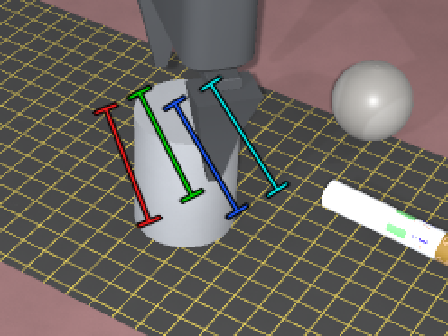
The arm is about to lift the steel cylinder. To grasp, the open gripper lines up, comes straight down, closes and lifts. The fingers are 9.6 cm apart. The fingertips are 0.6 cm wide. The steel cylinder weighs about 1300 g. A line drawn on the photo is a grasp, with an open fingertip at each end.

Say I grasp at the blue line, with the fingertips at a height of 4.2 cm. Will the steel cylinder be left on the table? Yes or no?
No
